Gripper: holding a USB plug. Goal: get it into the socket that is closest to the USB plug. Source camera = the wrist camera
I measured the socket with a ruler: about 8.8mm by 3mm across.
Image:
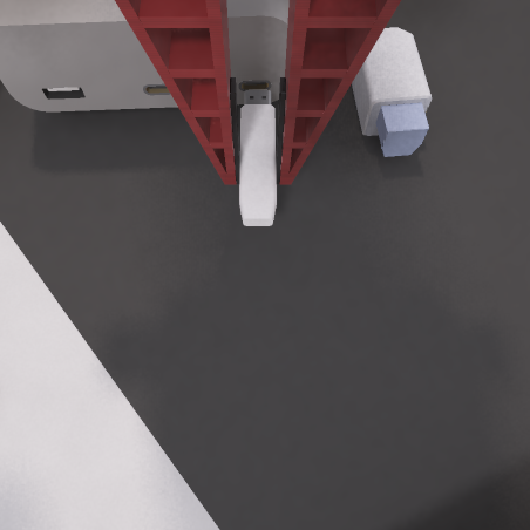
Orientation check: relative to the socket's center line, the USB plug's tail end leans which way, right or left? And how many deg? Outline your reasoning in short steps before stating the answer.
Tip at (257, 92)
30 mm back along its center line: (257, 173)
If it were straight, that would be at (262, 174)
The difference has a component of 4.4 px left
At about 3.51 px/mm, that's 4.4 / 3.51 = 1.3 mm
Its tail end leans asin(1.3 / 30) = 2° that way, so its tip points right
=> 2° left
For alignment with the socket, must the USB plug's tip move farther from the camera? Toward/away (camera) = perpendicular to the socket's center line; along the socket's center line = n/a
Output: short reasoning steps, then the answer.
Tip at (257, 92), socket at (254, 85)
Gap along the axis ≈ 6.1 mm
Pushed straight in, it lands at (257, 77)
Its miss has a component of 8.6 px closer to the camera
Scale that way ≈ 2.3 px/mm
Offset = 8.6 / 2.3 = 3.7 mm
=> yes
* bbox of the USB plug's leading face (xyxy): [244, 89, 271, 95]
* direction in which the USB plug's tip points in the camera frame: [0.00, -0.91, 0.41]
